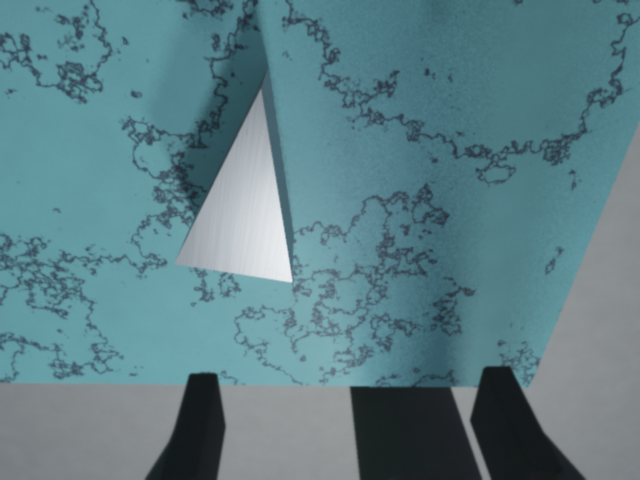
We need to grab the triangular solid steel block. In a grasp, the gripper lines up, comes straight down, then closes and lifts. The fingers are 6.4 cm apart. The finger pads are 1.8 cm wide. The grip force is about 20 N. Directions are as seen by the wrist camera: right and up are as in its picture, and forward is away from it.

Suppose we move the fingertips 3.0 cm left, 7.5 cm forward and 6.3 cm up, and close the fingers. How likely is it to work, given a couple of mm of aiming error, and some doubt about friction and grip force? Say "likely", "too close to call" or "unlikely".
likely

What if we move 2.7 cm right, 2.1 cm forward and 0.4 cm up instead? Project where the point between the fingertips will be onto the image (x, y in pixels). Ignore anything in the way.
(435, 359)

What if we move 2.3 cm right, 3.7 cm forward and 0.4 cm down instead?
(412, 372)

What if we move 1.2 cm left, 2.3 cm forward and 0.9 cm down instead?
(304, 402)
